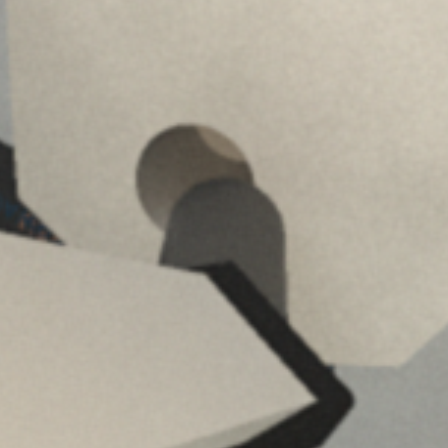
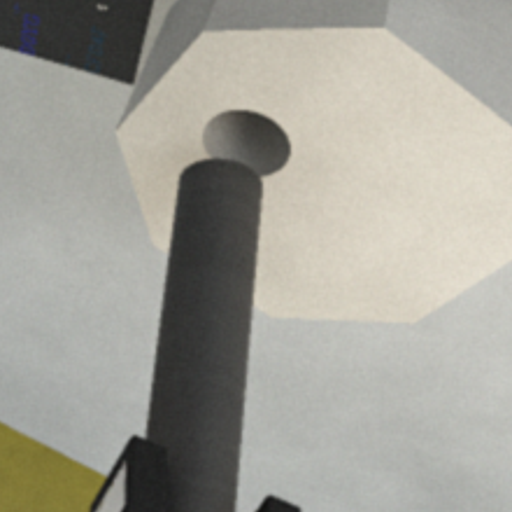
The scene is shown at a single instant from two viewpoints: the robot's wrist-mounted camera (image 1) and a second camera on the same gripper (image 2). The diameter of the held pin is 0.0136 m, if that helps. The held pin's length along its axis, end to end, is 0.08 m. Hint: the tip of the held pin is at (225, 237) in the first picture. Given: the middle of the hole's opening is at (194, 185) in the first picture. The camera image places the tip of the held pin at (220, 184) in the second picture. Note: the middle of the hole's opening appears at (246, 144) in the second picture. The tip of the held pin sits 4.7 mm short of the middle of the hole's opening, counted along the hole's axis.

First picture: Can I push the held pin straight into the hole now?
No. Swing the held pin's rear end 11° to the left and 4° toward the bottom of the picture, pivoting on its tip. Shift the held pin 3.9 mm to the left and 4.7 mm toward the top of the picture. Then guide it straight in.
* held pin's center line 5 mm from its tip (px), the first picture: (224, 252)
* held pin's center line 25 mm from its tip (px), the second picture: (206, 318)
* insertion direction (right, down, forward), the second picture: [0.19, -0.82, 0.54]
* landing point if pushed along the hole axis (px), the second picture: (227, 165)
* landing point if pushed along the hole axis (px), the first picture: (234, 221)
